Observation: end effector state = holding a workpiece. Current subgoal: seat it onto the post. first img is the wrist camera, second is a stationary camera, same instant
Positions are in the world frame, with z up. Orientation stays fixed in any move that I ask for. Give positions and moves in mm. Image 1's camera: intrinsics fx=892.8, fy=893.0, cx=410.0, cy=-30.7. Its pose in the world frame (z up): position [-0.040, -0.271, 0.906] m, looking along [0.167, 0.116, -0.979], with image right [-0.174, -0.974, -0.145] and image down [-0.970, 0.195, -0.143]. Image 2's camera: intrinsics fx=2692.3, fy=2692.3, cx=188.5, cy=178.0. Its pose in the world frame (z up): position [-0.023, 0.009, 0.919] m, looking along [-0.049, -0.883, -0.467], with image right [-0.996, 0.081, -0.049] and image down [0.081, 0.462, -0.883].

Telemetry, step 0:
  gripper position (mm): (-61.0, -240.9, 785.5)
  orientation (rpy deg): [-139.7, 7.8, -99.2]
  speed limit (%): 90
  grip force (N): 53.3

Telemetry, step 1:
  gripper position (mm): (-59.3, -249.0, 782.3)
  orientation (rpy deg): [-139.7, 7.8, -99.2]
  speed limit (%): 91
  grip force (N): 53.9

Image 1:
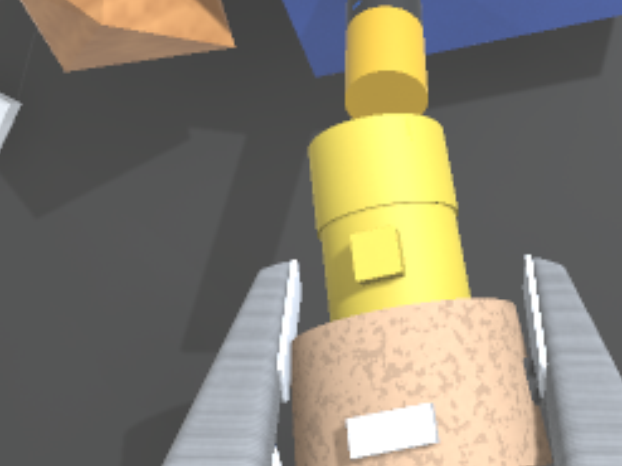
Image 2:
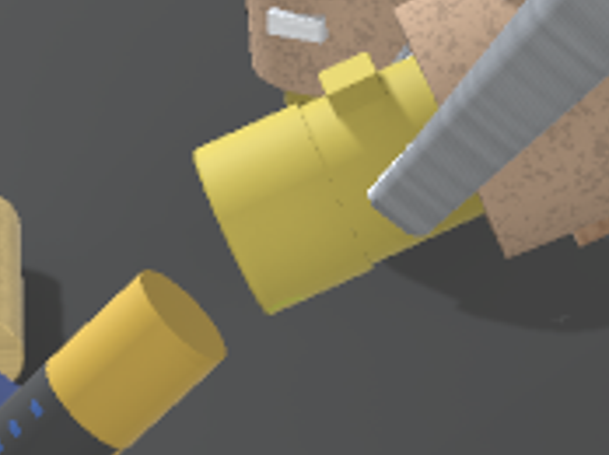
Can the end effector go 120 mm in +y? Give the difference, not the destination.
(0.0, 120.0, 0.0)

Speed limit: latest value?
91%
